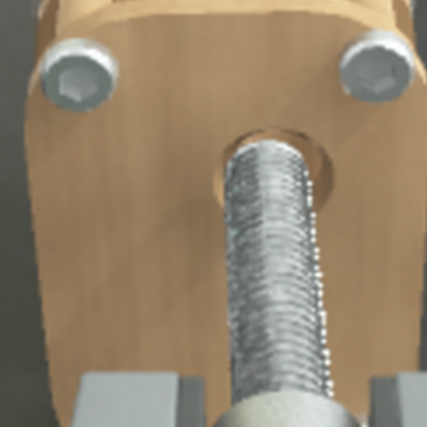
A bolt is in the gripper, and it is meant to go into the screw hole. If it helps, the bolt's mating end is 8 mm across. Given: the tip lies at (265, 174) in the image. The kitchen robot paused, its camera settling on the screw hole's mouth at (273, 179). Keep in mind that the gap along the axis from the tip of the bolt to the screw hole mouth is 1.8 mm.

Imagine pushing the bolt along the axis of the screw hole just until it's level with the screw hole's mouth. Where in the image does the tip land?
(264, 163)

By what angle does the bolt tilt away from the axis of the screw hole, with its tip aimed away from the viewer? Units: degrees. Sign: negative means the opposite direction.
0

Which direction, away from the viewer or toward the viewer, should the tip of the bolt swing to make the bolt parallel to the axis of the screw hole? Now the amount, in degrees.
0 deg

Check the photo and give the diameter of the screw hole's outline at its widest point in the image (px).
102 px

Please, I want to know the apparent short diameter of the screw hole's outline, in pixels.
84 px

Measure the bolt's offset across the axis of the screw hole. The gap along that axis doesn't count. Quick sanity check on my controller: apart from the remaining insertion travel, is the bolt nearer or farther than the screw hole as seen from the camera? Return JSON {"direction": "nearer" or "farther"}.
{"direction": "nearer"}

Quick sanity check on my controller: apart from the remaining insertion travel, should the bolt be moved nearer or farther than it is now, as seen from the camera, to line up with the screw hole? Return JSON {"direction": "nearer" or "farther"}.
{"direction": "farther"}

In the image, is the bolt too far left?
Yes

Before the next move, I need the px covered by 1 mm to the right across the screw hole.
10.7

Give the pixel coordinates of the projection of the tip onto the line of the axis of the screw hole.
(274, 190)

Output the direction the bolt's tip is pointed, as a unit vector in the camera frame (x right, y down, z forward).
[-0.05, -0.69, 0.73]

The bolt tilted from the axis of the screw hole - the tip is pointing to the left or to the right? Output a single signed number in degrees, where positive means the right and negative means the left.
0

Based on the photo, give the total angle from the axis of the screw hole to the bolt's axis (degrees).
0 deg
